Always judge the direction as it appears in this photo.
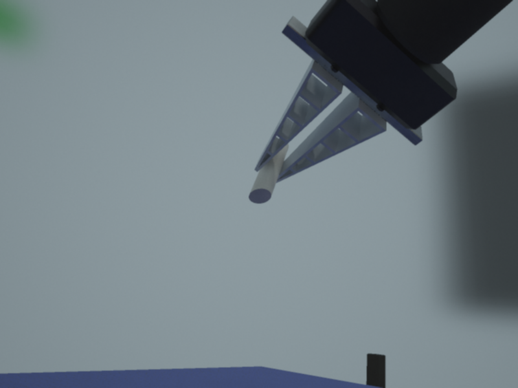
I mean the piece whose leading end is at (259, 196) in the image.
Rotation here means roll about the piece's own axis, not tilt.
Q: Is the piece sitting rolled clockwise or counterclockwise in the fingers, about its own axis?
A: Clockwise
